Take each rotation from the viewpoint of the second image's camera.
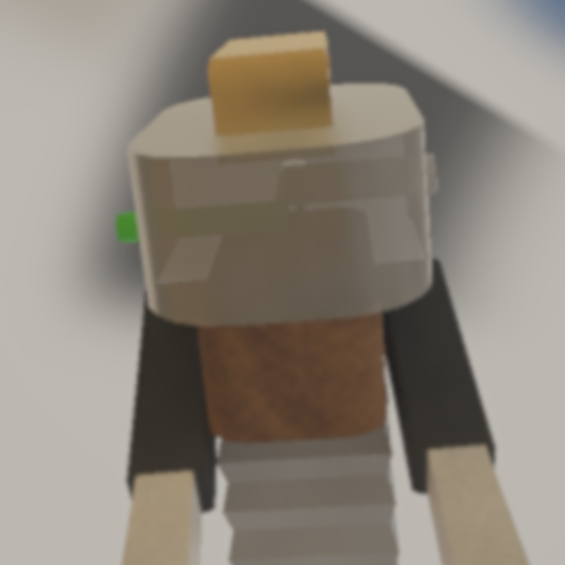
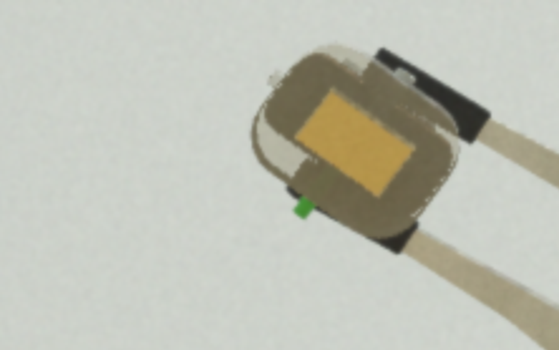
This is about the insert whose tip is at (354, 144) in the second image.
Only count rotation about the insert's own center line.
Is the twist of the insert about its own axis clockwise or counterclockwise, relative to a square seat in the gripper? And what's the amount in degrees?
clockwise, 4°
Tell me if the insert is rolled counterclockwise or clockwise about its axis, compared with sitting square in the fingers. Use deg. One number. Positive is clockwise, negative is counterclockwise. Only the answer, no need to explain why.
4
